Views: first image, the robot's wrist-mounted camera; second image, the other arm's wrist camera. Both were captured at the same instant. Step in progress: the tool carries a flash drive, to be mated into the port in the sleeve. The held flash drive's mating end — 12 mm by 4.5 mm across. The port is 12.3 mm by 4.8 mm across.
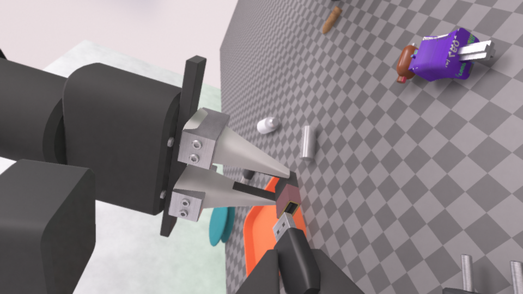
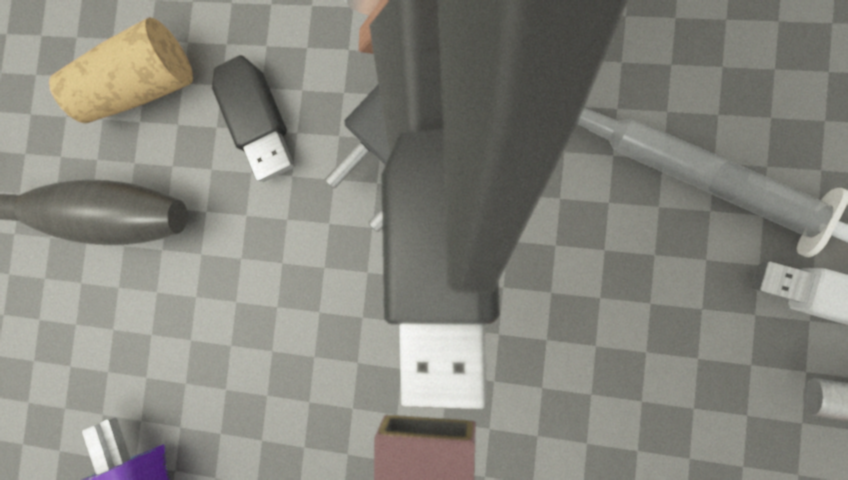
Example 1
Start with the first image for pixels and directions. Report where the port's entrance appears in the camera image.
(289, 211)
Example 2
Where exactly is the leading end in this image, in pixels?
(281, 220)
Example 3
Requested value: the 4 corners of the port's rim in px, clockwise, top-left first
(290, 201), (298, 204), (288, 220), (279, 218)
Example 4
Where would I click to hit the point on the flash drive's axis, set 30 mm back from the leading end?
(299, 273)
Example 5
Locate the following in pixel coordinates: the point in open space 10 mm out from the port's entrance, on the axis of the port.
(290, 225)
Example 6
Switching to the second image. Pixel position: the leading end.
(444, 404)
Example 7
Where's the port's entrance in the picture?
(426, 427)
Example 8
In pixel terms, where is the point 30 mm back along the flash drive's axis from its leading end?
(439, 200)
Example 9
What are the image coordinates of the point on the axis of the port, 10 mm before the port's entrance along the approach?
(427, 364)
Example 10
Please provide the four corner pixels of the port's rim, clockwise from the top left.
(390, 417), (467, 422), (466, 437), (384, 432)
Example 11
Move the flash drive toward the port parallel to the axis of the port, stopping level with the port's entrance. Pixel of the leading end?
(444, 438)
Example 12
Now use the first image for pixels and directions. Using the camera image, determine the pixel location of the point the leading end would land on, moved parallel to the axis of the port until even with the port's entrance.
(281, 213)
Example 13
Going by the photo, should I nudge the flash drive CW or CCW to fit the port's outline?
Nudge it 6° CCW.
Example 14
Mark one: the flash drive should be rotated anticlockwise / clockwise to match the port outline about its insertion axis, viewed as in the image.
anticlockwise
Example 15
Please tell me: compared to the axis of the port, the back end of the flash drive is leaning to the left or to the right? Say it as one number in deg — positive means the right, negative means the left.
+11
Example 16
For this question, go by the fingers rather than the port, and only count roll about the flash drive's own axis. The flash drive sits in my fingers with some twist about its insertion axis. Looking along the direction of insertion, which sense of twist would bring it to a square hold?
Counterclockwise
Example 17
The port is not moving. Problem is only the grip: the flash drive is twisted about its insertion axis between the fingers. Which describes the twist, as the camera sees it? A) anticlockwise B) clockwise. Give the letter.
B
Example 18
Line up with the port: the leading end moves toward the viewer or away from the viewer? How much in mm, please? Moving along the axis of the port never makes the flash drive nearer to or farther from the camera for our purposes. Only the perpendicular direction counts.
Toward, 1.0 mm
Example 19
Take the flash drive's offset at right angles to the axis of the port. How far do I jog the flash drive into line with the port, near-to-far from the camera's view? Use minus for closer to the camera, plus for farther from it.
-1.0 mm
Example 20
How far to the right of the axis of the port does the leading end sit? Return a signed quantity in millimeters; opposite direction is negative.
-4.3
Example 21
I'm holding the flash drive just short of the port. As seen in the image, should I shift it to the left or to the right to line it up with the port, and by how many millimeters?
To the right, 4.3 mm
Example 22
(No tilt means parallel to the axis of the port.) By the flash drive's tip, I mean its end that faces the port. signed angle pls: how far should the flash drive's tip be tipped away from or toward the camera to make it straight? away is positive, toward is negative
+2°
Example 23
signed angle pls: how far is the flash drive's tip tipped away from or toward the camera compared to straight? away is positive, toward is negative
-2°
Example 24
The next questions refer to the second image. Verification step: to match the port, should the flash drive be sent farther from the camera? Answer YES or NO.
YES
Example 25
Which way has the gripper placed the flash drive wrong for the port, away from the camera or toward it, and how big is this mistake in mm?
Toward the camera, 3.5 mm.
